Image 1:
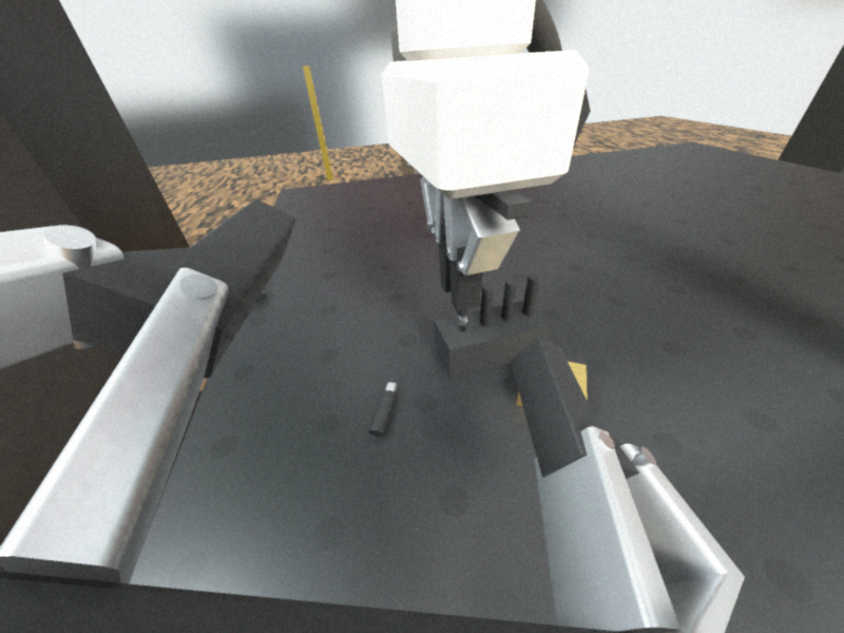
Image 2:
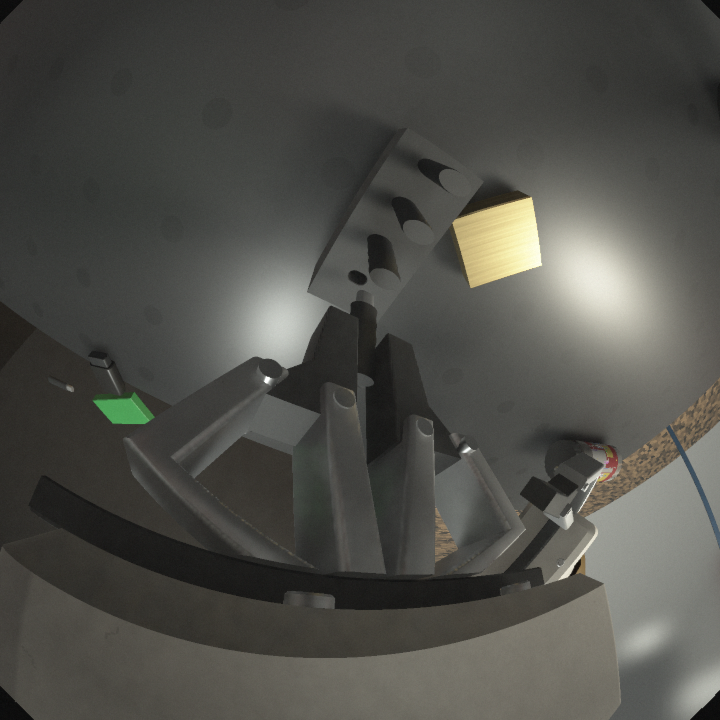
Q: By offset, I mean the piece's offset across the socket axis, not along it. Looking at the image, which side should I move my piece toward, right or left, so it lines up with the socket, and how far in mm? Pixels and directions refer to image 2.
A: Left, 3 mm
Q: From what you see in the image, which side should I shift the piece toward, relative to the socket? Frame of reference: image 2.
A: The left
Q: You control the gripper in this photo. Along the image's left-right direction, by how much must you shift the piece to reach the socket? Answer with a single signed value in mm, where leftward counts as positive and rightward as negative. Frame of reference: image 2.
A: +3 mm
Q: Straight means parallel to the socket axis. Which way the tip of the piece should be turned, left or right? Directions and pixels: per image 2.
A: It should be turned to the left.
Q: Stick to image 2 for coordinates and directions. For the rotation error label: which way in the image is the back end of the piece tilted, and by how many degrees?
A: Left, 3°
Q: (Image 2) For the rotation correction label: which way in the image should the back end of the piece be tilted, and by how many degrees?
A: Right, 3°
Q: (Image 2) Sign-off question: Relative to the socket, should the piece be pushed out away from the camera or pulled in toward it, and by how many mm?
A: In toward the camera, 2 mm
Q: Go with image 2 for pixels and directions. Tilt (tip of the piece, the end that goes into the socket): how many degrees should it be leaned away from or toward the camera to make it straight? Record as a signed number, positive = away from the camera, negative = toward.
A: 10°
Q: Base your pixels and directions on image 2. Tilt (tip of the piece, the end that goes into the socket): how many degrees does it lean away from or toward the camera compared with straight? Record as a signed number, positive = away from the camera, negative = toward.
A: -10°
